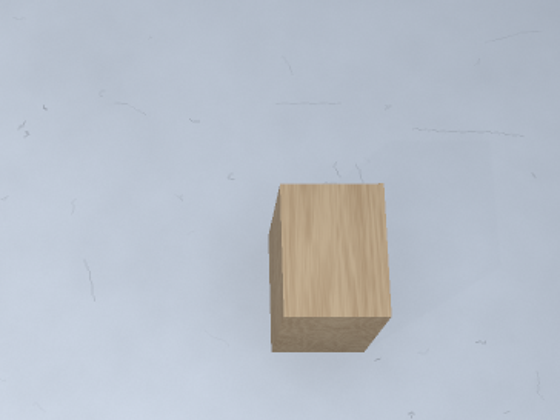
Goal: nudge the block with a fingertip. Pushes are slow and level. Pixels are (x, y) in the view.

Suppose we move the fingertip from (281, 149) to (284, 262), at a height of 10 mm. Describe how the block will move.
It slides, and turns counterclockwise by about 20° (seen from above).
